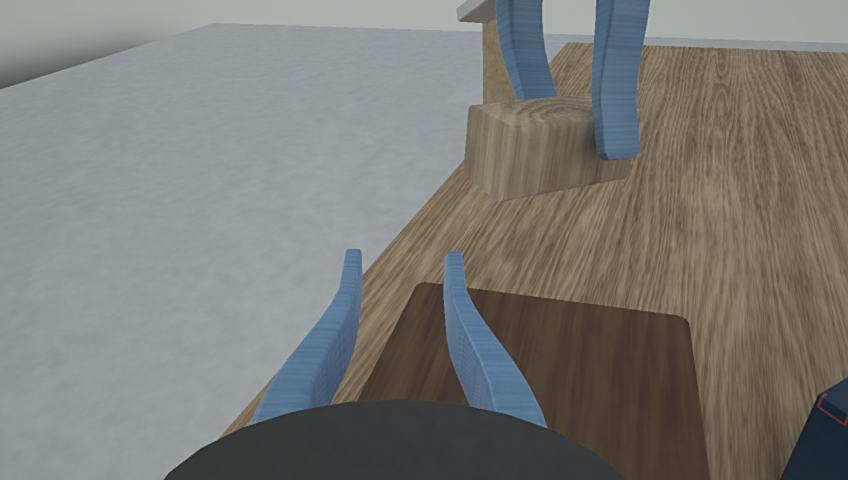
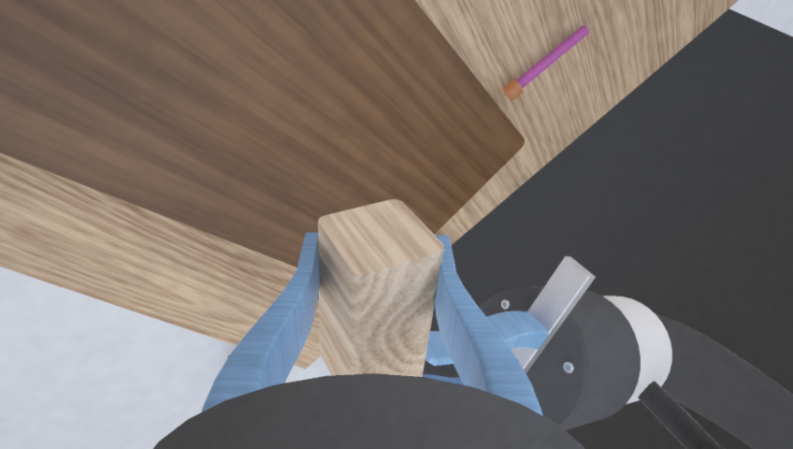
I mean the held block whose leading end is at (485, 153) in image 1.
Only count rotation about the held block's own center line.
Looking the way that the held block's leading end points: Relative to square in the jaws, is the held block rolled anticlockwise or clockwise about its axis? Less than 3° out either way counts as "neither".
anticlockwise
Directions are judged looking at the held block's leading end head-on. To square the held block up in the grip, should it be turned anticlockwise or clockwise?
anticlockwise
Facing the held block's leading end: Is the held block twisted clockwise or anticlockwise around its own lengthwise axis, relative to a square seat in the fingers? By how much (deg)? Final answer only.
28° clockwise
